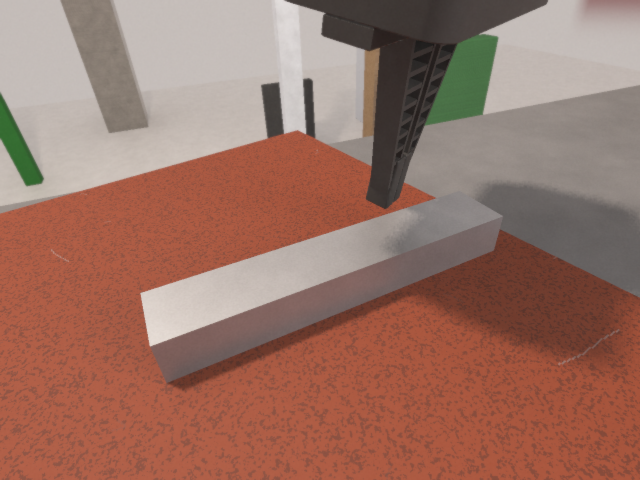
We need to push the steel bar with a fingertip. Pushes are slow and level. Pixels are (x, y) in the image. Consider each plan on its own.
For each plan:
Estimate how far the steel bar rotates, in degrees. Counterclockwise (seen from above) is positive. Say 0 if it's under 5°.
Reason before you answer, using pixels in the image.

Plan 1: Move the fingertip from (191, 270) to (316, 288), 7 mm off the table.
Center of mass: (340, 268)
Looking along the push, its line passes 11 mm right of the center of mass.
Pushing on the right turns it counterclockwise.
Answer: 22

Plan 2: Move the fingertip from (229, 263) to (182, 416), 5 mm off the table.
Center of mass: (340, 268)
Looking along the push, its line passes 50 mm right of the center of mass.
Pushing on the right turns it counterclockwise.
Answer: 29

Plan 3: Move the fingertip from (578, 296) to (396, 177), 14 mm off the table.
Center of mass: (340, 268)
Looking along the push, its line passes 65 mm right of the center of mass.
Pushing on the right turns it counterclockwise.
Answer: 39

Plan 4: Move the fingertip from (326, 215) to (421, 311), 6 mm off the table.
Center of mass: (340, 268)
Looking along the push, its line passes 16 mm left of the center of mass.
Pushing on the left turns it clockwise.
Answer: -41

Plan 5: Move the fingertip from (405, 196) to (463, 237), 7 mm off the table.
Center of mass: (340, 268)
Looking along the push, its line passes 63 mm left of the center of mass.
Pushing on the left turns it clockwise.
Answer: -18
